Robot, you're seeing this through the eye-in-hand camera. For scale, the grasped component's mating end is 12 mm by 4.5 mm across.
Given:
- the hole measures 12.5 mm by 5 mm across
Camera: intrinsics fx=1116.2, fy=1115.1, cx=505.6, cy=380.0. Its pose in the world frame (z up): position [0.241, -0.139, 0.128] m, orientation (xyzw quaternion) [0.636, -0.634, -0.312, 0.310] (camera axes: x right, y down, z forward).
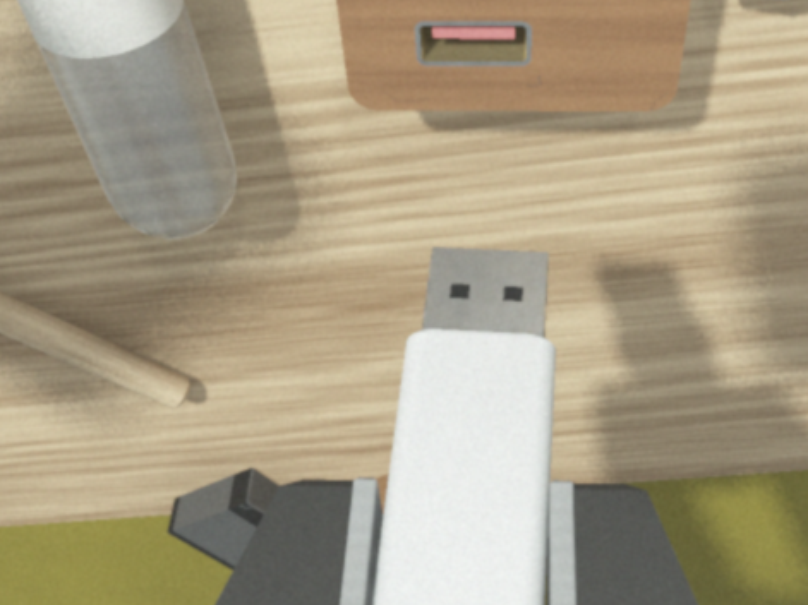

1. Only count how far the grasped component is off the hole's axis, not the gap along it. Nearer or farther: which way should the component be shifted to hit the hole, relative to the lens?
Nearer
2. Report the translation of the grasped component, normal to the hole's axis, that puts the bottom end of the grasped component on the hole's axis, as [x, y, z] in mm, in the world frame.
[4.1, 2.4, 0.0]
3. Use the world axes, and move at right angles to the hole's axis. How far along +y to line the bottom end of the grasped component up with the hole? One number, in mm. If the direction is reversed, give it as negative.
2
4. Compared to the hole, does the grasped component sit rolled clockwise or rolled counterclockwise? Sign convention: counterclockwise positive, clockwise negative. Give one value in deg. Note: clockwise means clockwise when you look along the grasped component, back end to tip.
0
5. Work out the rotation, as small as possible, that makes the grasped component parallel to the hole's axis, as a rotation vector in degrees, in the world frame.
[3, 5, 0]
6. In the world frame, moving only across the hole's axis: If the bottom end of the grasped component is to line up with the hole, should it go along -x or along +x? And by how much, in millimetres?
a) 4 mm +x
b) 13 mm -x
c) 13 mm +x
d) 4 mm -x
a
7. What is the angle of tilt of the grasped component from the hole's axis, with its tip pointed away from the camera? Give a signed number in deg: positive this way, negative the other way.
-5
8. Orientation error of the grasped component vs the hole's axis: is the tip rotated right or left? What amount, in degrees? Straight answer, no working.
3° right
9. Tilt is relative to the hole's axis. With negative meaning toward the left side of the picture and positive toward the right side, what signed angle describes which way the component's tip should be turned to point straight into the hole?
-3°
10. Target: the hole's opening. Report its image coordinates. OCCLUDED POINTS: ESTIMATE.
(473, 43)
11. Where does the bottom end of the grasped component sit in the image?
(490, 261)
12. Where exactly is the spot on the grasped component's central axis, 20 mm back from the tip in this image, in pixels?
(476, 428)
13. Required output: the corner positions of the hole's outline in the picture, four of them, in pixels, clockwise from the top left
(419, 25), (526, 25), (526, 61), (421, 61)
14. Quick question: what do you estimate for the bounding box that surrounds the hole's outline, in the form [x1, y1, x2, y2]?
[419, 25, 526, 61]
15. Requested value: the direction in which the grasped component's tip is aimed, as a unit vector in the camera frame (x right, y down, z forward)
[0.06, -0.84, 0.54]
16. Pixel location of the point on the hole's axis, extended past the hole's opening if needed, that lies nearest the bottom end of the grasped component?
(466, 233)
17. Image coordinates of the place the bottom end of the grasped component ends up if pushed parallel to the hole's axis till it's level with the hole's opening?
(493, 72)
